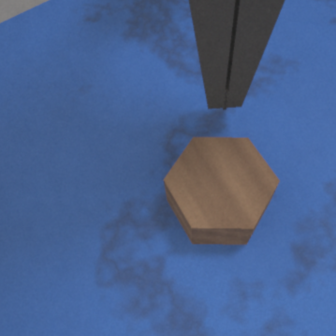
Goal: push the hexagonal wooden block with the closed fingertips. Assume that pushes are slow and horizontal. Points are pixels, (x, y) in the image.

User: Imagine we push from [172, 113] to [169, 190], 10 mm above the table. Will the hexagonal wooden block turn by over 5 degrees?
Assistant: Yes
